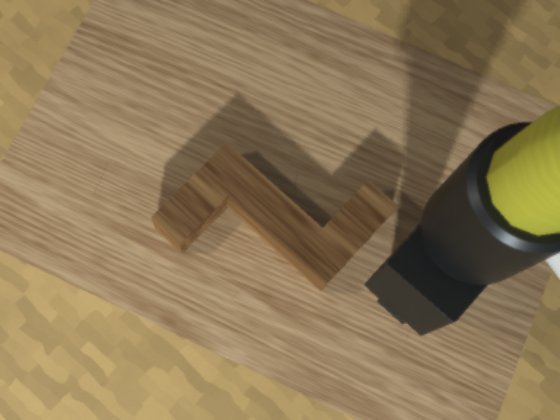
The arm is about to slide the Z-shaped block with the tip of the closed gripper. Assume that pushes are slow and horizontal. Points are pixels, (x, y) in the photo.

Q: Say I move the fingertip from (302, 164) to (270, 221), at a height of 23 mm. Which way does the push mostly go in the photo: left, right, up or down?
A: down

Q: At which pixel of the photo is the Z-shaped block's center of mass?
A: (273, 217)

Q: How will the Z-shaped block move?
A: It slides along with almost no turn.
